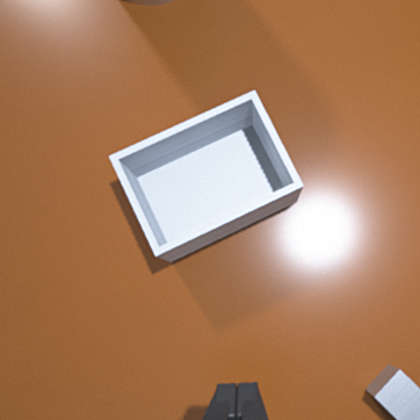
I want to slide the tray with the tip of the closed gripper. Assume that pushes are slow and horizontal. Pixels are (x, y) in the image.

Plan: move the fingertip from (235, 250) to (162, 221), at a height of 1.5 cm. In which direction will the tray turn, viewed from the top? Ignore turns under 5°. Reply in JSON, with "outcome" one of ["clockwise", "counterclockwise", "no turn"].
{"outcome": "clockwise"}
